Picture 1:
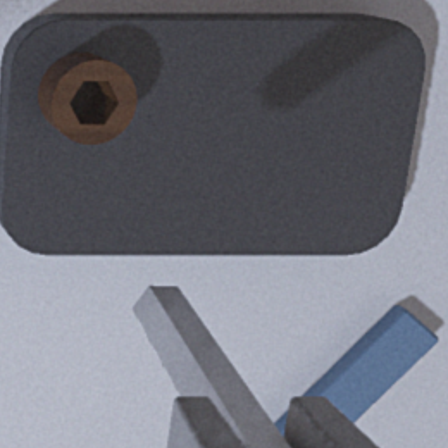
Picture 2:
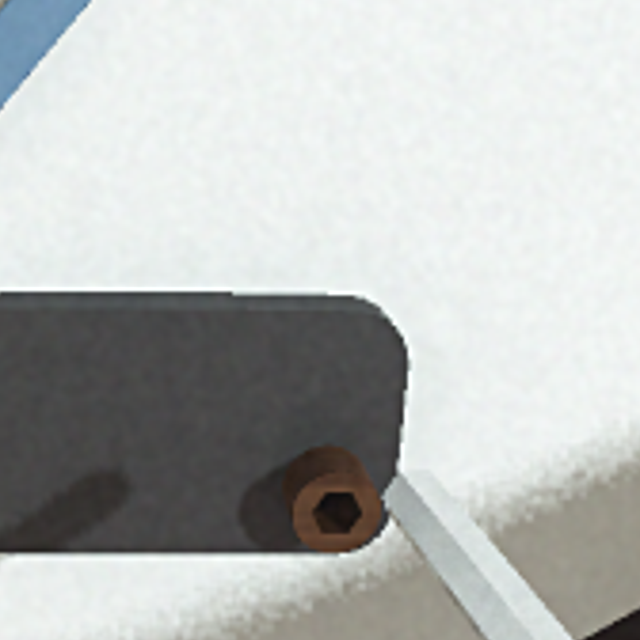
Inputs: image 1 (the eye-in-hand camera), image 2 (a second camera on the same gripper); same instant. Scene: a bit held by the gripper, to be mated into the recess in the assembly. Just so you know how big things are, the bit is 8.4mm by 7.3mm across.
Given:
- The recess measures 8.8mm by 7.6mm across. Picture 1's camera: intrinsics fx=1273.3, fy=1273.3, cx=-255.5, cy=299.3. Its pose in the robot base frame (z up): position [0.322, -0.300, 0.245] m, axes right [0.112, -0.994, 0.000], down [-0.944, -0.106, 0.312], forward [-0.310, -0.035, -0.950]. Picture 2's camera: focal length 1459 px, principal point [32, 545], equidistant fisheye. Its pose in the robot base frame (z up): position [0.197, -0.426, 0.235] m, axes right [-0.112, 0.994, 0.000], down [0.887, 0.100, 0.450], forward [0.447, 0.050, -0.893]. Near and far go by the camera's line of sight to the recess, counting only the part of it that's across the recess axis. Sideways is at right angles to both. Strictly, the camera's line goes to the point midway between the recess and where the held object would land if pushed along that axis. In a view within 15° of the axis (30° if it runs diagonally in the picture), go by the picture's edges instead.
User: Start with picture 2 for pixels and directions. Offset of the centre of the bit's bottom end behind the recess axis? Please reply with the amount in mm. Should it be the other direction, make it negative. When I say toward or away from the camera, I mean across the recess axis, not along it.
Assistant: -21

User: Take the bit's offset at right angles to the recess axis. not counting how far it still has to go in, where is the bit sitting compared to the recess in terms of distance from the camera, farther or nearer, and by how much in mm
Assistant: nearer, 21 mm

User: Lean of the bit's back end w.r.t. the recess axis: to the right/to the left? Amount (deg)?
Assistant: 5.6° right

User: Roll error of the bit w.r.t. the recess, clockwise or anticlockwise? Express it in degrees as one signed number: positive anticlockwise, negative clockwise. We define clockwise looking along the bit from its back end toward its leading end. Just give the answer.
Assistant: 0.0
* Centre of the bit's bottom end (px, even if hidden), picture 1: [160, 308]
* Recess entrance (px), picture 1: [94, 103]
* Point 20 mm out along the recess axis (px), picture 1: [126, 123]
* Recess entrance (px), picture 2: [337, 513]
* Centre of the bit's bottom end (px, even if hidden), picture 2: [410, 494]
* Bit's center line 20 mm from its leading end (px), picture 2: [465, 563]
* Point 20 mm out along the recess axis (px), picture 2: [361, 569]
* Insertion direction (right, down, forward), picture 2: [0.00, -0.45, 0.89]
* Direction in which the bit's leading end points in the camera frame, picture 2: [-0.11, -0.44, 0.89]
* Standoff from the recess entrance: 43 mm
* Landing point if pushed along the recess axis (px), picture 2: [346, 379]
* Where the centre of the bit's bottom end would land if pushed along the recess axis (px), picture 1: [86, 232]
